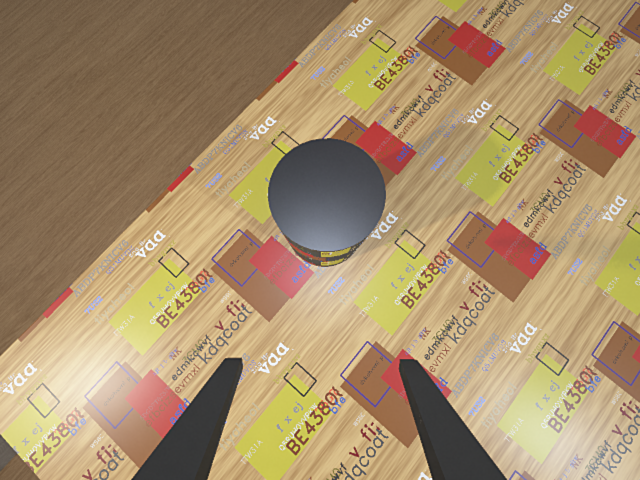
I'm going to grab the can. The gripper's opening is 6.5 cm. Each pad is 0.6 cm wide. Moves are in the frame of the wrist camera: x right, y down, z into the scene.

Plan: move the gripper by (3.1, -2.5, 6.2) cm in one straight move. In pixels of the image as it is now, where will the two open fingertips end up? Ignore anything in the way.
(317, 281) and (421, 282)

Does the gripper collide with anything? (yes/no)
no

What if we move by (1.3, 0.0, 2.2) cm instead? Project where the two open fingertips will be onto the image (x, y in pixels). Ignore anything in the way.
(280, 343) and (413, 344)
